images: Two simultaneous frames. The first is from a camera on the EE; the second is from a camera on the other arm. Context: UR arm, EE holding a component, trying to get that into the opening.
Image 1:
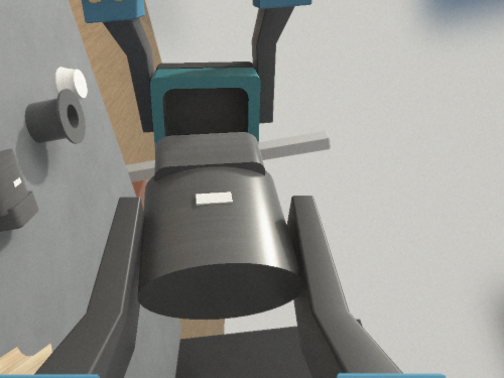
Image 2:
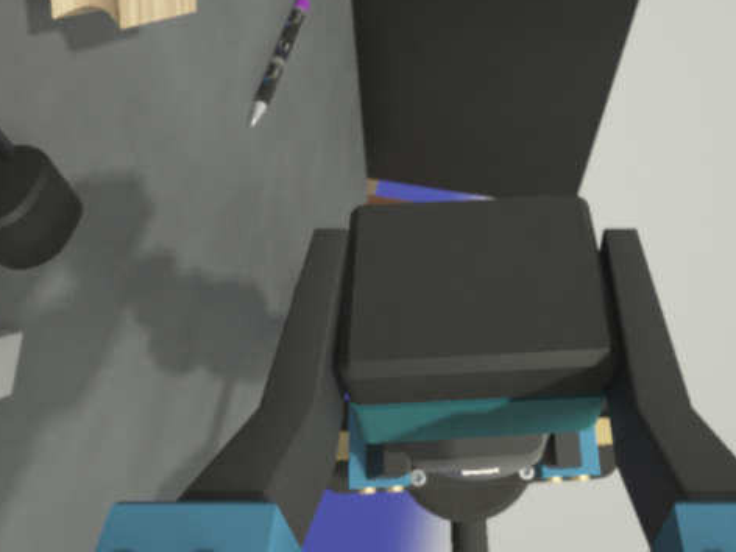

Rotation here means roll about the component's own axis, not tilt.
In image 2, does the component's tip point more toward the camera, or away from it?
toward
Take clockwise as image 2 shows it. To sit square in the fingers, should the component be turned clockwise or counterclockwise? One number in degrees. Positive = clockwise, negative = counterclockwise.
0.0
